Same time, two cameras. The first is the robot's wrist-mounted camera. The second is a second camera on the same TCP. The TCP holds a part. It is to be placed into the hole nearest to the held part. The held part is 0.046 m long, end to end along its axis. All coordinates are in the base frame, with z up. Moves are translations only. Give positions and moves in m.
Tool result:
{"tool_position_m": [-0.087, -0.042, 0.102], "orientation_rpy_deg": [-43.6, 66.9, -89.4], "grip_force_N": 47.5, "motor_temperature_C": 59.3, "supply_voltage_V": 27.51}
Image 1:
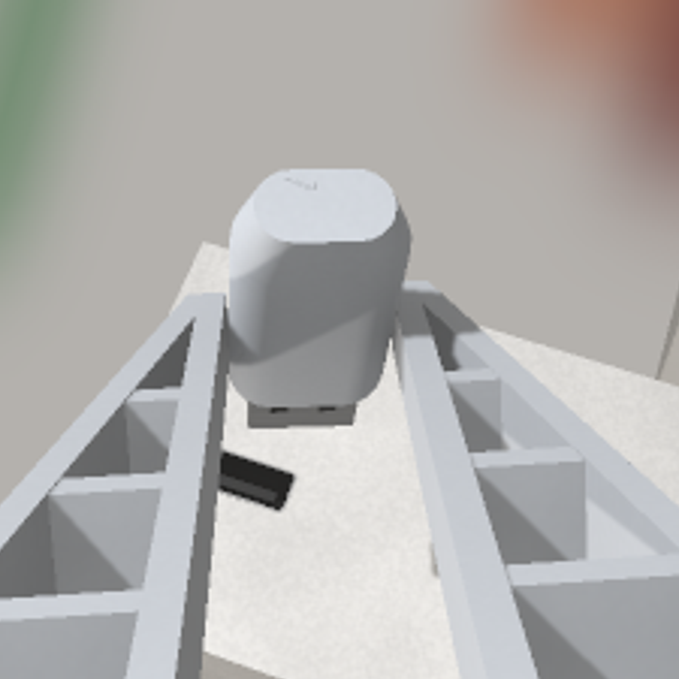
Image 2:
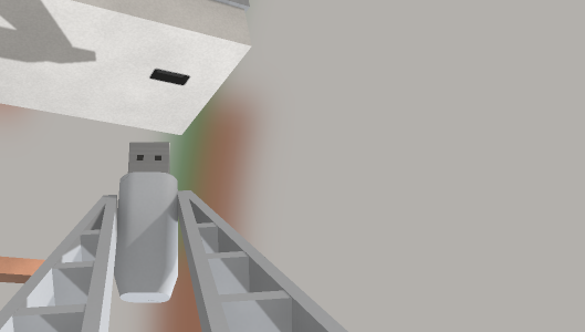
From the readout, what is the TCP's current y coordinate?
-0.042 m
